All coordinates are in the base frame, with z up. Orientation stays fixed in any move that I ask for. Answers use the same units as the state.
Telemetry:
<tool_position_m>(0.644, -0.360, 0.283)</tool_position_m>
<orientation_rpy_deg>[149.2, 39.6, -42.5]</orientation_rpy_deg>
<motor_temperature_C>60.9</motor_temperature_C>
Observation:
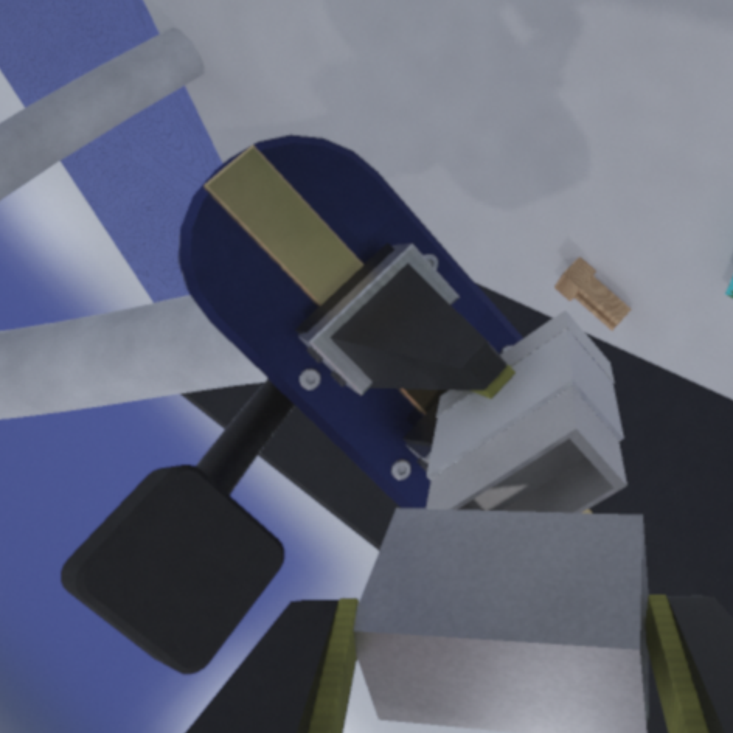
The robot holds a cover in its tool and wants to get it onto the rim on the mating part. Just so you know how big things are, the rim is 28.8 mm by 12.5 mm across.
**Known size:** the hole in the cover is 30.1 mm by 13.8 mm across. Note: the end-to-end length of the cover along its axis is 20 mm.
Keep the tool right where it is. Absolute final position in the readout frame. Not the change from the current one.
(0.644, -0.360, 0.283)
